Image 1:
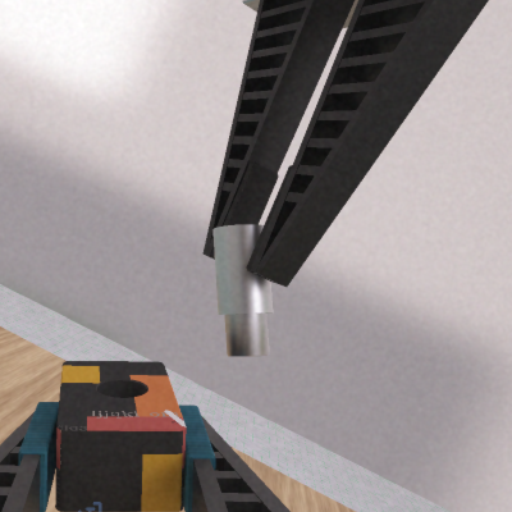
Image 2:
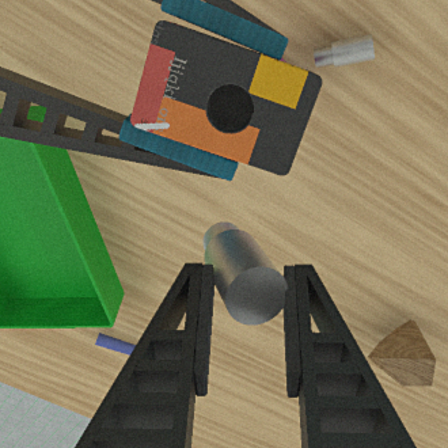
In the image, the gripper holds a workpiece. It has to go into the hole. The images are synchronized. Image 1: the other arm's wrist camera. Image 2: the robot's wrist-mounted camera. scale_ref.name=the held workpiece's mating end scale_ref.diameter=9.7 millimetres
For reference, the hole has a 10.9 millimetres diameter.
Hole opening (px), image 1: [122, 387]
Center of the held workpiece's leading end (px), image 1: [248, 355]
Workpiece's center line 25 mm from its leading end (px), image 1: [241, 247]
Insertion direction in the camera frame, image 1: [-0.02, 1.00, 0.07]
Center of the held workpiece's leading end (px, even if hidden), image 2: [222, 240]
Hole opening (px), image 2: [230, 108]
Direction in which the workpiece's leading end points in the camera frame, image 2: [-0.25, -0.38, 0.89]
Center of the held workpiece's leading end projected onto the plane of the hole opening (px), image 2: [223, 233]
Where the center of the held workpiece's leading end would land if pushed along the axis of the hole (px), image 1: [247, 376]

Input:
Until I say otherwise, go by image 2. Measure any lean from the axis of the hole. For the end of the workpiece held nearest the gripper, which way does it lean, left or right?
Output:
right

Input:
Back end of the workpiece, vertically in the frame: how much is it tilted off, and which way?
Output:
3°, down

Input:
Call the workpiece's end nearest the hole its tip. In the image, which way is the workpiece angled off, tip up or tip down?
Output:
Tip up

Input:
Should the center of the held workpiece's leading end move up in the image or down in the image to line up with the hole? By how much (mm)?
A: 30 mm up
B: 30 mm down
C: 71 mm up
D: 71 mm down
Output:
A

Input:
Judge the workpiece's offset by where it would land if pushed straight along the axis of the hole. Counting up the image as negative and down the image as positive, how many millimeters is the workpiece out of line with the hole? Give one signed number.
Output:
+30 mm

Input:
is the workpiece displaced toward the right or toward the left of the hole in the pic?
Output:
toward the left

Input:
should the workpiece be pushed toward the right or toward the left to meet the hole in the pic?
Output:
toward the right

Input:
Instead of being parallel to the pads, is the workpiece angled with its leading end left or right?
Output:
Left

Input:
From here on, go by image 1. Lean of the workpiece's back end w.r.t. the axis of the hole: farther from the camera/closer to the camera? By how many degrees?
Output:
Farther, 16°

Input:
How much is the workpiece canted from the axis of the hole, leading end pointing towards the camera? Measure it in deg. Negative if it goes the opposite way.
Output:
16
